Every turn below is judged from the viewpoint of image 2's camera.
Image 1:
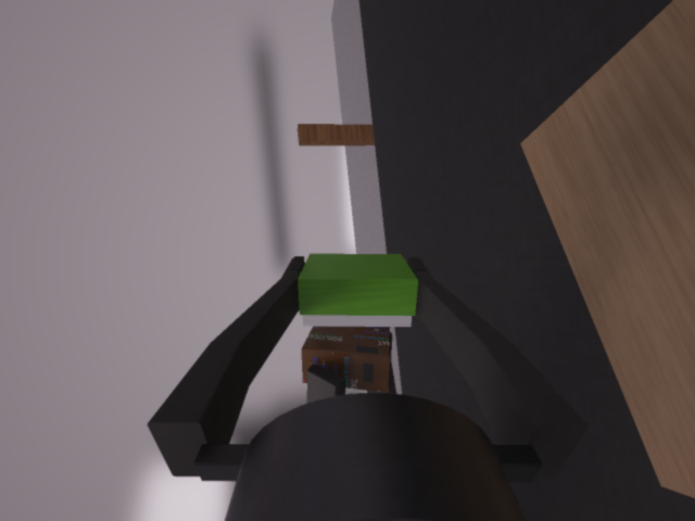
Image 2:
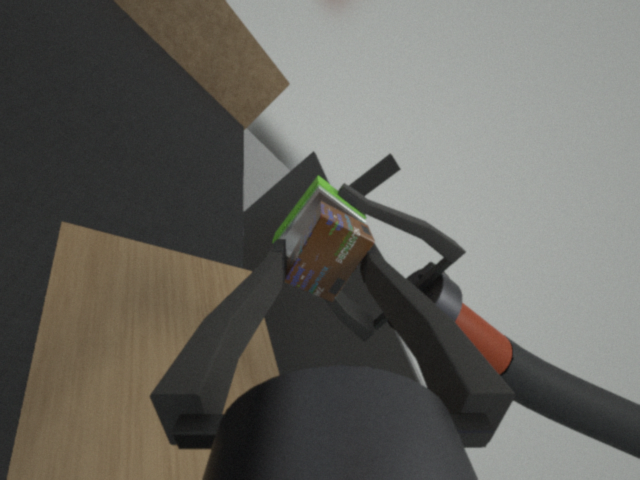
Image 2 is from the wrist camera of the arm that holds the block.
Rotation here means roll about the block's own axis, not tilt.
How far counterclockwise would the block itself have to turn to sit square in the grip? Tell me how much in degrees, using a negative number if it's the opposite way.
27
